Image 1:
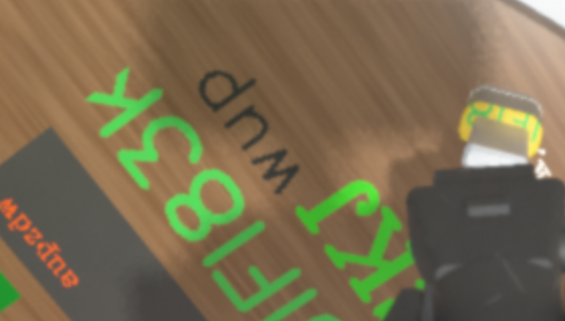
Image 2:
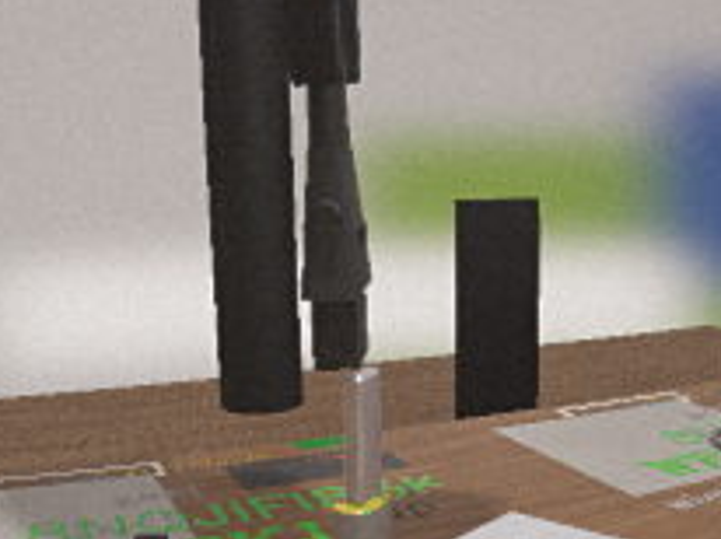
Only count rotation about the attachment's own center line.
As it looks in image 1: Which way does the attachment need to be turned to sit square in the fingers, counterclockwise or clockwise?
clockwise
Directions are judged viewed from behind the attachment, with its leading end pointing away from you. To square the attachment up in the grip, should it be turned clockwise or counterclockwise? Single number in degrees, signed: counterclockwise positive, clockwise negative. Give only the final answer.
-4
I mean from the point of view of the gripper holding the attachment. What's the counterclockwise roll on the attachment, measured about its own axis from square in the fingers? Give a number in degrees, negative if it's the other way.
4
